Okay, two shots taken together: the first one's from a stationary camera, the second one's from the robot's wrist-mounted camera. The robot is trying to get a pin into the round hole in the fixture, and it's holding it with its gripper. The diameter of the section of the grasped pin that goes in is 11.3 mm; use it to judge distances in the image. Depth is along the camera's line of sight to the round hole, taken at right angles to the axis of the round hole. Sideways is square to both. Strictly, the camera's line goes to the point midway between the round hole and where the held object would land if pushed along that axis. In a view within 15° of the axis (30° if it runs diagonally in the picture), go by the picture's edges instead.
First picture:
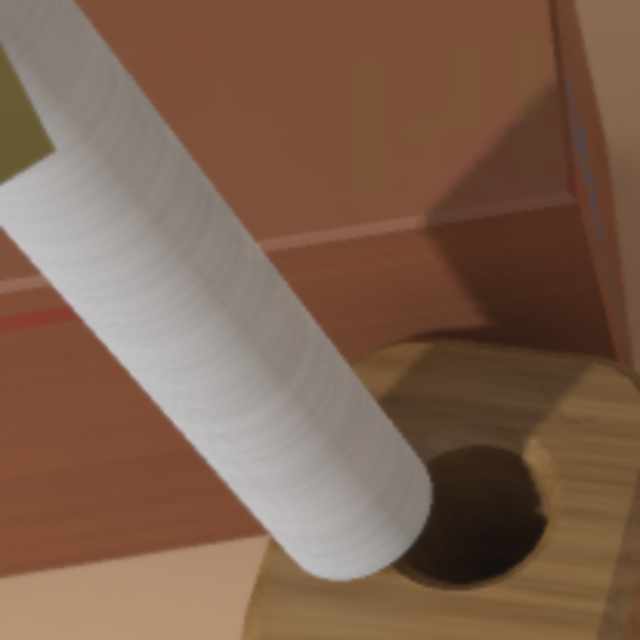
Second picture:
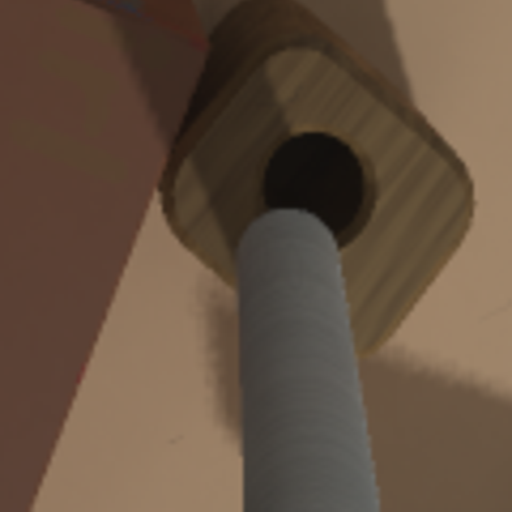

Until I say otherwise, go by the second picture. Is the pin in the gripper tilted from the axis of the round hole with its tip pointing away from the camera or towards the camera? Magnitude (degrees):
7 deg towards
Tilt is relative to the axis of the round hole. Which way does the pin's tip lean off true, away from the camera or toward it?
Toward
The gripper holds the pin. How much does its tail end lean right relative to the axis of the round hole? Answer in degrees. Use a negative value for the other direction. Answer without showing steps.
-8
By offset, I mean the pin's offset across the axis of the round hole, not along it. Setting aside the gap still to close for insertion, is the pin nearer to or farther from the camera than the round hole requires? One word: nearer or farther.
farther
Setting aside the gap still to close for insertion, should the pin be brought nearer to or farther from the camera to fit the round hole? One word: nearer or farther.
nearer
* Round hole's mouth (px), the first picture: (467, 505)
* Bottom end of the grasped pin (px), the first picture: (357, 509)
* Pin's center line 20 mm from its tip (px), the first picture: (240, 365)
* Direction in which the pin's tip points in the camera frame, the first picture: [0.23, 0.56, 0.80]
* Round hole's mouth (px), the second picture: (315, 188)
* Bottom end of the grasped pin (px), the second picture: (287, 259)
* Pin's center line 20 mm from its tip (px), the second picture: (297, 363)
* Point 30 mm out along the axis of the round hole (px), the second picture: (362, 281)
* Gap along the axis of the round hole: 1.2 mm
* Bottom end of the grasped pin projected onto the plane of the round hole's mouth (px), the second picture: (286, 256)
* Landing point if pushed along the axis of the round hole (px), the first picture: (360, 517)
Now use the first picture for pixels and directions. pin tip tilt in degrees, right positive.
10
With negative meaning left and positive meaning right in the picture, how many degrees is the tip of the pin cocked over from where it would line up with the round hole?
10°
